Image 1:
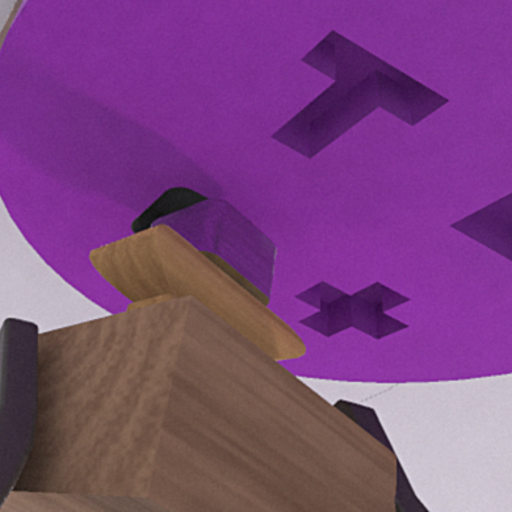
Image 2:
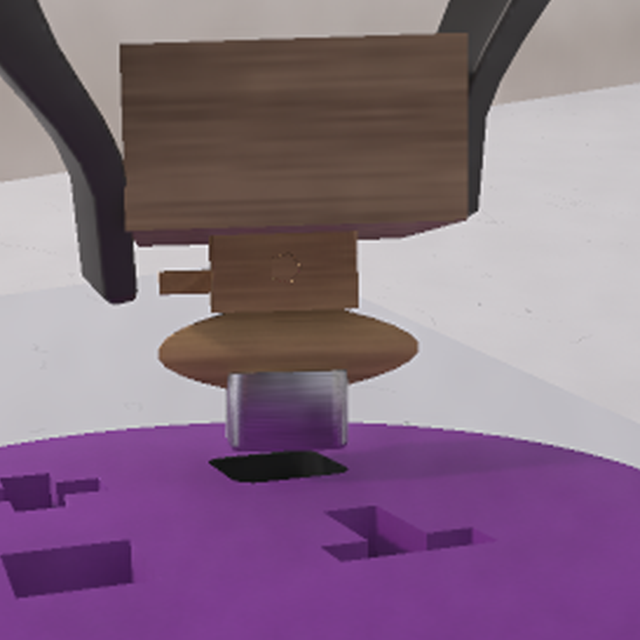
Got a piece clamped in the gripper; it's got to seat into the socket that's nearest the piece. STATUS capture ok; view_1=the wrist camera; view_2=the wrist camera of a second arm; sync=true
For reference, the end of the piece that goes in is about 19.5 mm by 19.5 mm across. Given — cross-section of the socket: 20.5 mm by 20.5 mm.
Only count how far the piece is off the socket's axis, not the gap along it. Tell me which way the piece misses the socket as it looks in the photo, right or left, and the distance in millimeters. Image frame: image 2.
Right, 1.6 millimeters
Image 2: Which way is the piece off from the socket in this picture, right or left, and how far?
Right, 1.6 mm
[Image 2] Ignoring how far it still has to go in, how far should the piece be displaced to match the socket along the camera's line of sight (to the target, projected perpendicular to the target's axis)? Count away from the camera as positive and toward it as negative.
+7.4 mm
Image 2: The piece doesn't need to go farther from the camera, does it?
Yes, it does.
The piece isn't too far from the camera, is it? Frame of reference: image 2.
No, it isn't.
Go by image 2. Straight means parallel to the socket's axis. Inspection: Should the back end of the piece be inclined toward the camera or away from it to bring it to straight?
The back end should be inclined 4° toward the camera.
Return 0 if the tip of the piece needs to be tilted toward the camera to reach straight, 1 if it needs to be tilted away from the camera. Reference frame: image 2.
1
